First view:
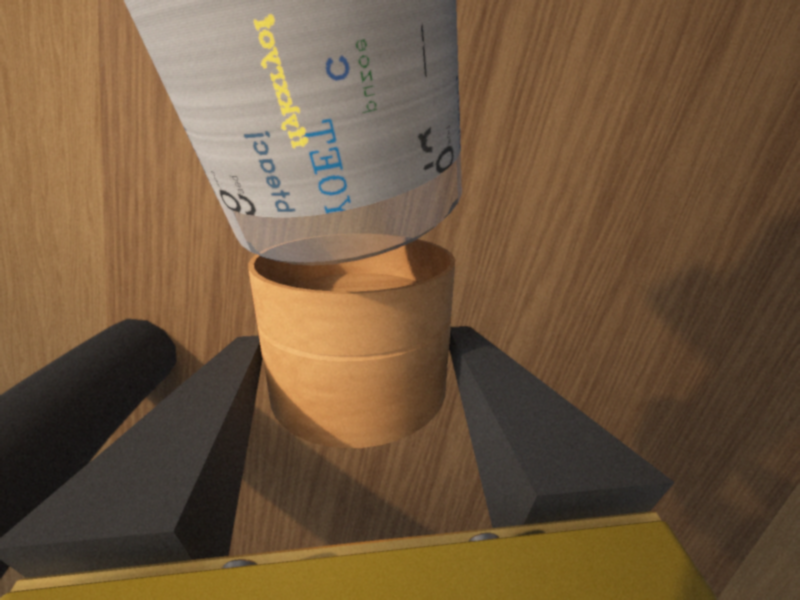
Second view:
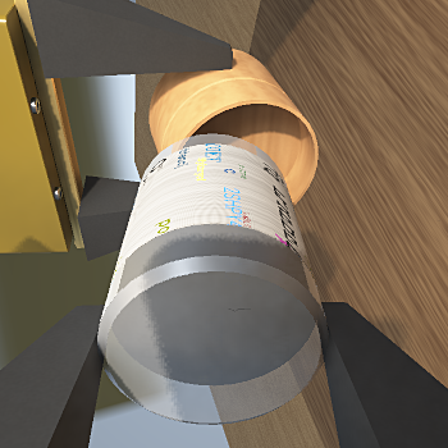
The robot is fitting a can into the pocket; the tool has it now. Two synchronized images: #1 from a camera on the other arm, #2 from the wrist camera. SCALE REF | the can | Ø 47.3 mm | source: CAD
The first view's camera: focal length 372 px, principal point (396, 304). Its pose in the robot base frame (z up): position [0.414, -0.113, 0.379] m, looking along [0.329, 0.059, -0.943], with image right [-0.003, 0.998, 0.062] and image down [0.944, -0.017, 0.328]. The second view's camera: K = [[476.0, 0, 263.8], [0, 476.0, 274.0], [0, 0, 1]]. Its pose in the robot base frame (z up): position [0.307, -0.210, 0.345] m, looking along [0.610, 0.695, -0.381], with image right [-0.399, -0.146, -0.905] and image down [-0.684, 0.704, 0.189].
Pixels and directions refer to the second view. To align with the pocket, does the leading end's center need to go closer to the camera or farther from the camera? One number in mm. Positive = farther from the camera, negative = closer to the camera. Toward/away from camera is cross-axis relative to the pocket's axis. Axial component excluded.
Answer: 6.8

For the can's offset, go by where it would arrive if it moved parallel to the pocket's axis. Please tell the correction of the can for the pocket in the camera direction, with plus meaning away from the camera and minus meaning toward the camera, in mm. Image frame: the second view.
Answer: +6.8 mm

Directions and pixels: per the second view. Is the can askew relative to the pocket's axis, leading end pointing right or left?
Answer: Right

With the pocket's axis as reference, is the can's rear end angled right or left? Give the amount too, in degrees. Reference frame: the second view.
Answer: Left, 9°

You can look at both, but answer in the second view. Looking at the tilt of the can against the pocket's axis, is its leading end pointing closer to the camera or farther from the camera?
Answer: Farther

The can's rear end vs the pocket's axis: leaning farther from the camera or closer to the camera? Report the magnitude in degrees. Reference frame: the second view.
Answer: Closer, 16°
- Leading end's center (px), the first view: (350, 207)
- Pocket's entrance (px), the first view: (354, 256)
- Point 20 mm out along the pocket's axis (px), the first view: (351, 178)
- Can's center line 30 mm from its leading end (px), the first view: (309, 36)
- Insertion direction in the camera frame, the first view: [-0.01, 0.92, 0.40]
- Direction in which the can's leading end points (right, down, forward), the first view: [0.14, 0.76, 0.63]
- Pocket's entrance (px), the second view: (247, 173)
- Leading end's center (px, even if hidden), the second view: (214, 204)
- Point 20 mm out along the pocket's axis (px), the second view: (266, 208)
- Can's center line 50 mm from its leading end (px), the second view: (215, 303)
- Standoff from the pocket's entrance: 15.4 mm
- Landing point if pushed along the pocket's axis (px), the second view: (203, 177)
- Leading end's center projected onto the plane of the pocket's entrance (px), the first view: (353, 275)
